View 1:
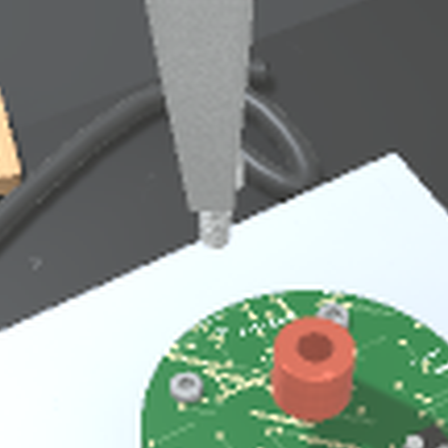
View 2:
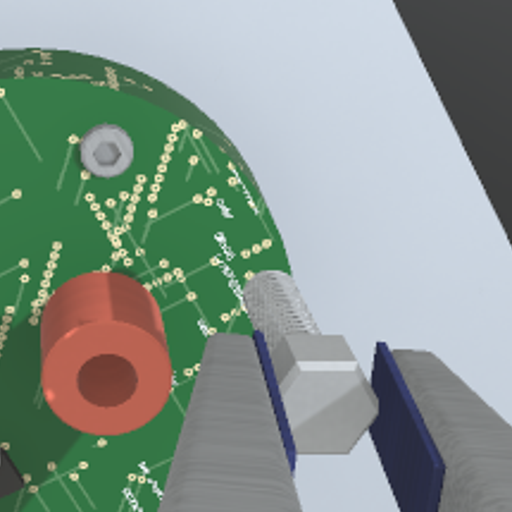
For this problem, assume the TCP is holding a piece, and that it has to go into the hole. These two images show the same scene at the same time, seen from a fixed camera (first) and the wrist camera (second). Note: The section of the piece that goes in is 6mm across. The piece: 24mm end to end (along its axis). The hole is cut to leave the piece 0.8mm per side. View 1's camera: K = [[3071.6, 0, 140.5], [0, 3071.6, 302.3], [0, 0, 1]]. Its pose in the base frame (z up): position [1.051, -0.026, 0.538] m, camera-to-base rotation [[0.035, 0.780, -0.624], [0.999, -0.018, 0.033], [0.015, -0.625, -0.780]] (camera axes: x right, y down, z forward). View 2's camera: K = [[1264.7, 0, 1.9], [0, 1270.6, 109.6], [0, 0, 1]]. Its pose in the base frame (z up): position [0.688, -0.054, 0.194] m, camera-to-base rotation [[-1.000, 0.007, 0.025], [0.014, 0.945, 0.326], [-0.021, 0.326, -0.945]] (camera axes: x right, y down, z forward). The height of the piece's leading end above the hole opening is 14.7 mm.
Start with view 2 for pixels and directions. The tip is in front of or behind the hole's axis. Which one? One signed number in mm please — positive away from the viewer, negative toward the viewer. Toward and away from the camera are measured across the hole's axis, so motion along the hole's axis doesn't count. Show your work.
View 2: tip at [269, 293], hole at [107, 380]
View 1: tip at [216, 238], hole at [315, 347]
Let g be the gap along the axis, d the offset away from view 2's camera, and s the offset to the right in view 2
s ≈ 20.2 mm
In view 2 it looks -7.4 mm out along the axis: 0.52 g + 0.85 d - 0.1 s = -7.4
In view 1 it looks -21.5 mm across the axis (right is positive): 0.93 d - 0.37 s = -21.5
Solving: g = 14.3 mm, d = -15.1 mm
Answer: -15.1
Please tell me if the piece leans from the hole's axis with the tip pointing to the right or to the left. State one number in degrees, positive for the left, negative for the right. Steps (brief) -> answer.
Tip at [269, 293]
20 mm back along its center line: [314, 390]
If it were straight, that would be at [308, 395]
The difference has a component of 6.8 px to the right
At about 11.05 px/mm, that's 6.8 / 11.05 = 0.6 mm
Its back end leans asin(0.6 / 20) = 2° that way, so its tip points to the left
Answer: 2
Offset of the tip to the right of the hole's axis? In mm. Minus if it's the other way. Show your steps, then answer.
Tip at [269, 293], hole at [107, 380]
Gap along the axis ≈ 14.7 mm
Pushed straight in, it lands at [247, 235]
Its miss has a component of 168.5 px to the right
Scale that way ≈ 8.35 px/mm
Offset = 168.5 / 8.35 = 20.2 mm
Answer: 20.2
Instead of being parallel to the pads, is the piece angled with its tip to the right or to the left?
left
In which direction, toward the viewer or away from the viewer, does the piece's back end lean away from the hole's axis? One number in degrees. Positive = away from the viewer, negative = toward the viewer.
-1
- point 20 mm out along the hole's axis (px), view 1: [321, 283]
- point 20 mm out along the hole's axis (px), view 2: [117, 478]
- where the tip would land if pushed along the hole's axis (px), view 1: [213, 285]
